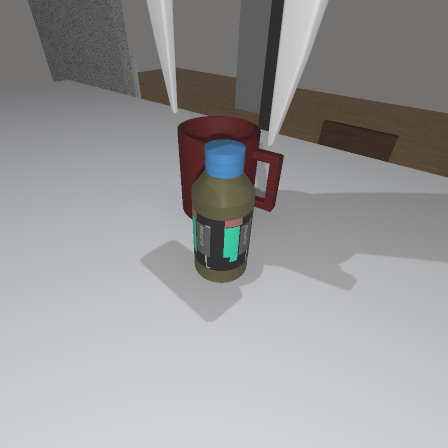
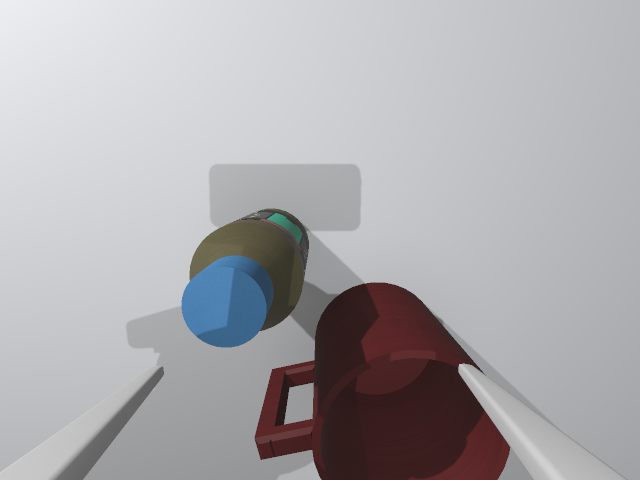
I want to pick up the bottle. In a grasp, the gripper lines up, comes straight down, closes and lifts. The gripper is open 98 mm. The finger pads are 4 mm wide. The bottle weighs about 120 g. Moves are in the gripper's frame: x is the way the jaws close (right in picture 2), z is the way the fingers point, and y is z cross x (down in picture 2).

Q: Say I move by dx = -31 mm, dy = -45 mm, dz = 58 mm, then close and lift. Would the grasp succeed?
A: No.
